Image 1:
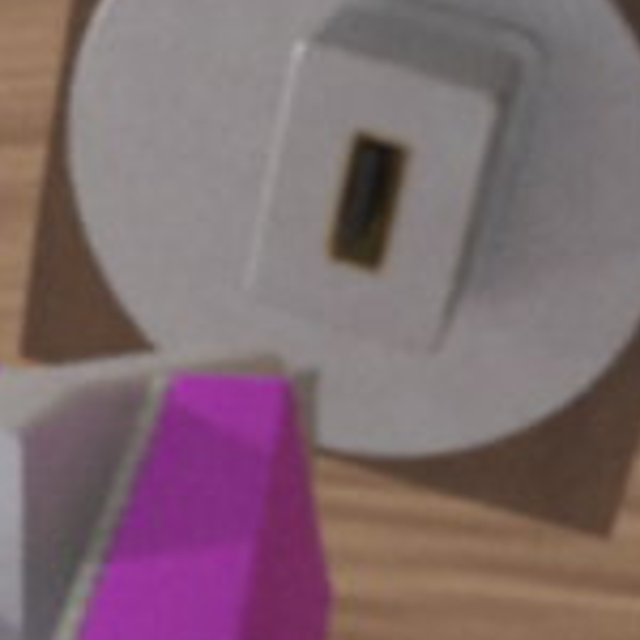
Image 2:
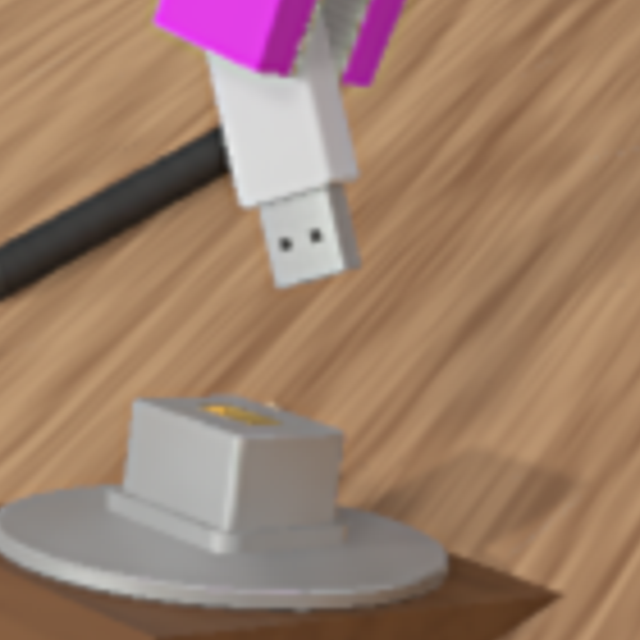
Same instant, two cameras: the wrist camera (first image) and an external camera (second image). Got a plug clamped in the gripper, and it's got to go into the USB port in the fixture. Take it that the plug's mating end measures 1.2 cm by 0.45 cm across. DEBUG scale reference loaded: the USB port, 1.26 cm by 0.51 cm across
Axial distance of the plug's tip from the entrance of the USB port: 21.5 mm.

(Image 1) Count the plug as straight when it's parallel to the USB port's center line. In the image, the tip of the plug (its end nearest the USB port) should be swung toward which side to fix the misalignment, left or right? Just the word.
left
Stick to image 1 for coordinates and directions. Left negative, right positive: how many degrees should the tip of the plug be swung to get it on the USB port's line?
-4°
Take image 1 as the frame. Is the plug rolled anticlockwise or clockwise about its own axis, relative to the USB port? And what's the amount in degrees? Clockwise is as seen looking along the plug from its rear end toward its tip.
15° anticlockwise
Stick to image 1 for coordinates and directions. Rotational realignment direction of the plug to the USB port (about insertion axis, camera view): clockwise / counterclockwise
clockwise
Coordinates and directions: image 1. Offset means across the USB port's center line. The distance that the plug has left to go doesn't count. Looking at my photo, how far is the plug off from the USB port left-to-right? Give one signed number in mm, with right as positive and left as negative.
-2.2 mm
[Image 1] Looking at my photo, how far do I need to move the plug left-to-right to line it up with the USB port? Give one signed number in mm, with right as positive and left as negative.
+2.2 mm
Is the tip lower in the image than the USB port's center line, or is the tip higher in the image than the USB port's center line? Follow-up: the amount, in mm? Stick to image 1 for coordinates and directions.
12.5 mm lower
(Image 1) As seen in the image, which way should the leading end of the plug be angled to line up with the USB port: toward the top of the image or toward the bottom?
top
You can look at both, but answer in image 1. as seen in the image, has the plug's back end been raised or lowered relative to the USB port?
it's been raised.
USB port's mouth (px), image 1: [367, 203]
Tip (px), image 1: [292, 438]
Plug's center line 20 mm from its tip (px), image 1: [196, 468]
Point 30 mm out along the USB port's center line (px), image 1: [274, 345]
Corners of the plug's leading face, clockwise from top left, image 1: [268, 363], [320, 367], [316, 513], [265, 507]
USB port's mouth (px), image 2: [239, 414]
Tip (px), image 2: [319, 278]
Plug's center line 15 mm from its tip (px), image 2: [295, 173]
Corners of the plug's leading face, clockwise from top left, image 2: [276, 289], [344, 271], [363, 267], [295, 286]
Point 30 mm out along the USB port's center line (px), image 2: [264, 204]
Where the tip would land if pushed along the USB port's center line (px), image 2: [300, 432]
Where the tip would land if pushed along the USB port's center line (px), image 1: [353, 329]
